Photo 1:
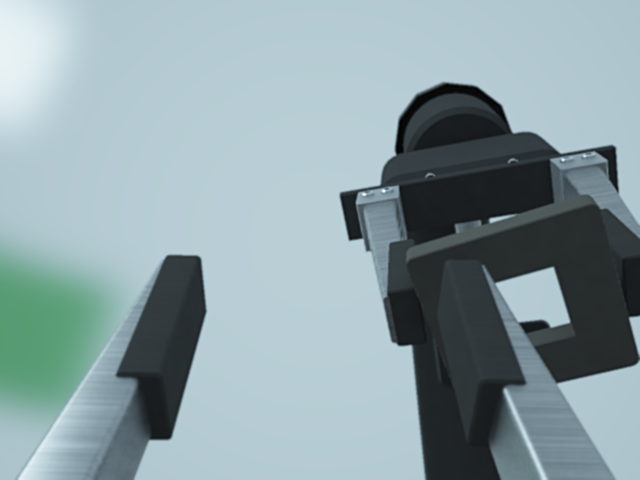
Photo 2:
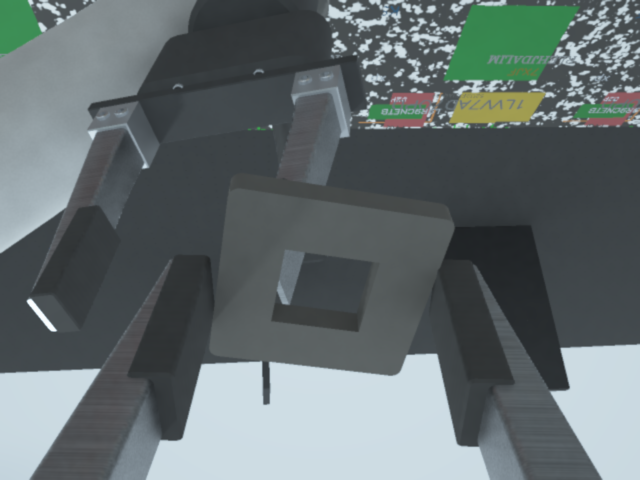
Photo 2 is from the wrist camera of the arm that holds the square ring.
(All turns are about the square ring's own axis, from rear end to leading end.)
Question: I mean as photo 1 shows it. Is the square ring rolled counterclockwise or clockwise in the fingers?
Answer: Counterclockwise
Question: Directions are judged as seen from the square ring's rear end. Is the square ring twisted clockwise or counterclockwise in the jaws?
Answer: Clockwise
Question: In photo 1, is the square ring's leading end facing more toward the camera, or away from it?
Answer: Toward
